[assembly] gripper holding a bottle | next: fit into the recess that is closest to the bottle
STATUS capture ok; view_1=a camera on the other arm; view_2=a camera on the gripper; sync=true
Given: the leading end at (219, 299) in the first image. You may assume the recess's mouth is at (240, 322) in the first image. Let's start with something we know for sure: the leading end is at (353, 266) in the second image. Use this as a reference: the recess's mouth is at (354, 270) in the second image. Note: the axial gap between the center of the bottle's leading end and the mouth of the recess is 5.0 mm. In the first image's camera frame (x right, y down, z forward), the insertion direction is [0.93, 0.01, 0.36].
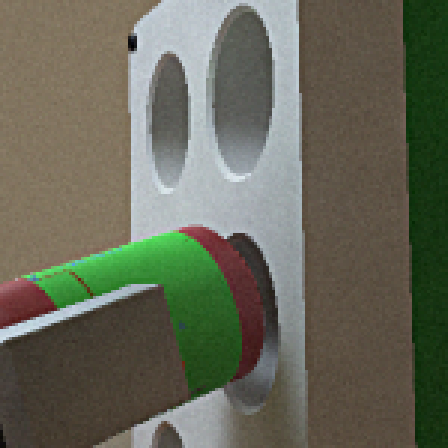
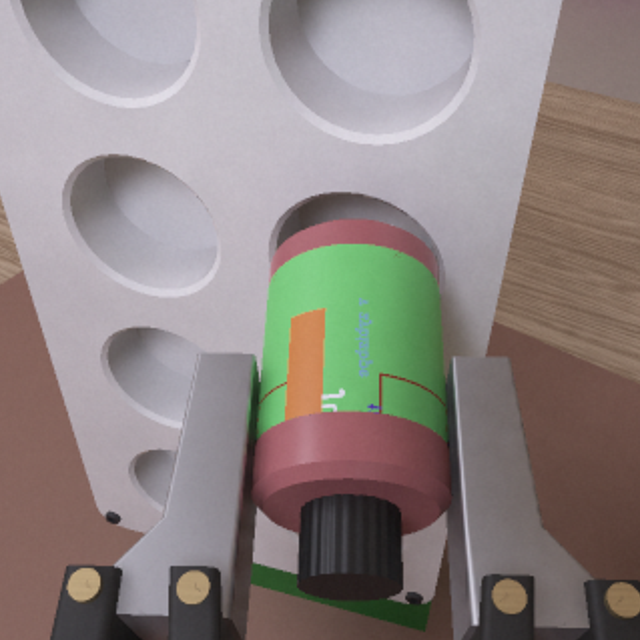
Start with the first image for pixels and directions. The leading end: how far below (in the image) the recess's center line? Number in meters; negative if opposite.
-0.0049
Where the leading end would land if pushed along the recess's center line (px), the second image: (359, 251)
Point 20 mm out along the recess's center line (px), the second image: (328, 333)

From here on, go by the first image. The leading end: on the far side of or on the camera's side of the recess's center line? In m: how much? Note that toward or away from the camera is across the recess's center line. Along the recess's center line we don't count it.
Camera's side, 0.0013 m

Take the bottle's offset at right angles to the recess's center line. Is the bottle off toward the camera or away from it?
toward
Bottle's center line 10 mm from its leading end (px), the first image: (179, 314)
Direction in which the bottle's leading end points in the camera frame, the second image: [0.04, -0.83, 0.55]
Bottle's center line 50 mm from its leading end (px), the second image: (350, 512)
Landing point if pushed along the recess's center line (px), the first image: (241, 298)
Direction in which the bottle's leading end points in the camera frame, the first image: [0.79, -0.22, 0.58]
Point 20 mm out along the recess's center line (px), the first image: (147, 327)

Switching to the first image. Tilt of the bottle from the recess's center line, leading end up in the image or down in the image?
Up

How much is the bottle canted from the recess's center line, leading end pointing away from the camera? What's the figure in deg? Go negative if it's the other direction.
13

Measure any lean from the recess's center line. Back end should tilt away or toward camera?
away
